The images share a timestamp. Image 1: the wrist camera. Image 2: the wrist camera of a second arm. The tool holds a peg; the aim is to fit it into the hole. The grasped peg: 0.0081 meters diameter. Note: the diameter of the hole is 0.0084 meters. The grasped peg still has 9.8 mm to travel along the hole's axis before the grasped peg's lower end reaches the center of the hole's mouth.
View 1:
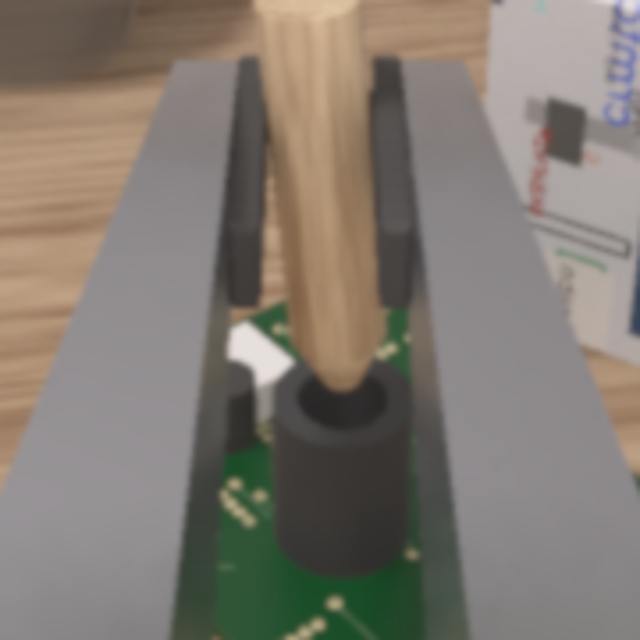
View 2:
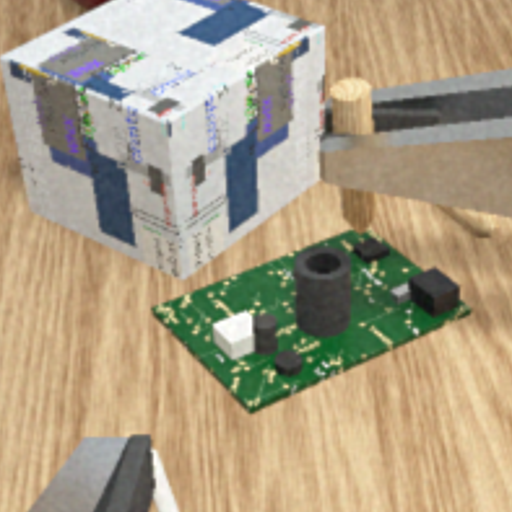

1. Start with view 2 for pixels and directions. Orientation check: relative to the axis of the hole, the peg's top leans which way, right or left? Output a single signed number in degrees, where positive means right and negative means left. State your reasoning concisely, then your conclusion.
Leading end at (361, 229)
30 mm back along its center line: (352, 113)
If it were straight, that would be at (364, 106)
The difference has a component of 12.3 px left
At about 4.85 px/mm, that's 12.3 / 4.85 = 2.5 mm
Its top leans asin(2.5 / 30) = 5° that way, so its leading end points right
Final answer: -5
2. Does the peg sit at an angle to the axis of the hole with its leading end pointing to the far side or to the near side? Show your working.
If it were straight, the peg would be seen about 56° from end-on
It's seen about 52° from end-on
Its top leans 56 - 52 = 4° to the near side, so its leading end points to the far side
Final answer: far side
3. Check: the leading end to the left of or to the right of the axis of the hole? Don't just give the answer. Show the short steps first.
Leading end at (361, 229), hole at (323, 262)
Gap along the axis ≈ 9.8 mm
Pushed straight in, it lands at (360, 264)
Its miss has a component of 37.0 px right
Scale that way ≈ 4.34 px/mm
Offset = 37.0 / 4.34 = 8.5 mm
Final answer: right
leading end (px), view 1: (342, 378)
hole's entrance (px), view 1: (342, 396)
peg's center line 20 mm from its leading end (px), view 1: (324, 175)
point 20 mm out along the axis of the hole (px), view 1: (344, 221)
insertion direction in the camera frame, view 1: [0.00, 0.84, 0.54]
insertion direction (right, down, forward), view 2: [-0.02, 0.71, 0.71]
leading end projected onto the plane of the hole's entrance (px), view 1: (341, 463)
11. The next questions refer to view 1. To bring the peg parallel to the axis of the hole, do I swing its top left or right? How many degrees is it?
5° right
